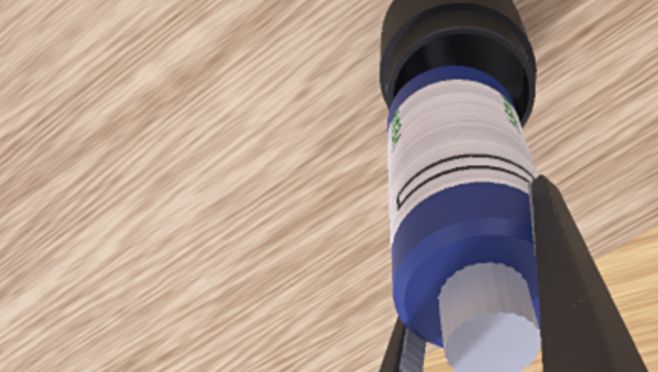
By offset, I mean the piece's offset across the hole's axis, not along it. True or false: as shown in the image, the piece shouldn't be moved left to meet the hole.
True

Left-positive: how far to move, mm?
-3.6 mm

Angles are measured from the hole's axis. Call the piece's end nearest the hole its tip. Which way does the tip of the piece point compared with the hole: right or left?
Left

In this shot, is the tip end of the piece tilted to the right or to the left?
It's tilted to the left.

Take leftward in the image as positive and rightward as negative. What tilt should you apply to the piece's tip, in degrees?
-2°

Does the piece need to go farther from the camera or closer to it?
Closer to the camera, by 3.8 mm.

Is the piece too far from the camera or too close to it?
Too far from the camera, by 3.8 mm.
